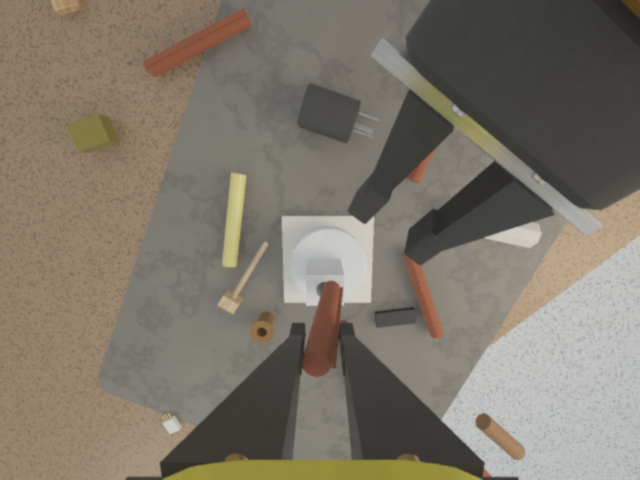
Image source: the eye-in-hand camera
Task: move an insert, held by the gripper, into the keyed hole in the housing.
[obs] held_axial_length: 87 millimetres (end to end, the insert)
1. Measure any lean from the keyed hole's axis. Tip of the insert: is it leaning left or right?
Right.

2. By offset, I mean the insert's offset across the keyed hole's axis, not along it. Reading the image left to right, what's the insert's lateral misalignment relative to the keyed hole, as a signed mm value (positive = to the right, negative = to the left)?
+4.7 mm

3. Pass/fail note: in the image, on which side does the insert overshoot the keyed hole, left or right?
Right

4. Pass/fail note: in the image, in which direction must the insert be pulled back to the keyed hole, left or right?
Left

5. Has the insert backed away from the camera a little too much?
No

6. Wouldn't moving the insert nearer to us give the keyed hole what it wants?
No

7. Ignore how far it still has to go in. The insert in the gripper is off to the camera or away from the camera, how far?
To the camera, 2.5 mm.
